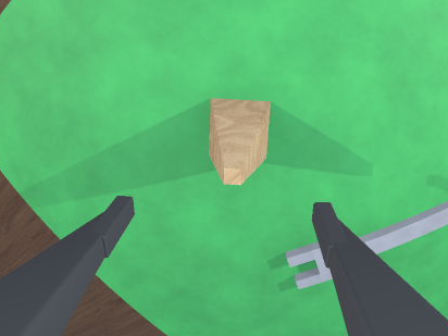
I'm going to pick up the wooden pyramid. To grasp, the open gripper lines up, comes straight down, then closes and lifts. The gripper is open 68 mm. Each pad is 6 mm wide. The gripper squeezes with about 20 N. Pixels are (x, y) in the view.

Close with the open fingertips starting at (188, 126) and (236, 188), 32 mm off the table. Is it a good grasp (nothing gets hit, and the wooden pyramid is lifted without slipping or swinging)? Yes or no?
No
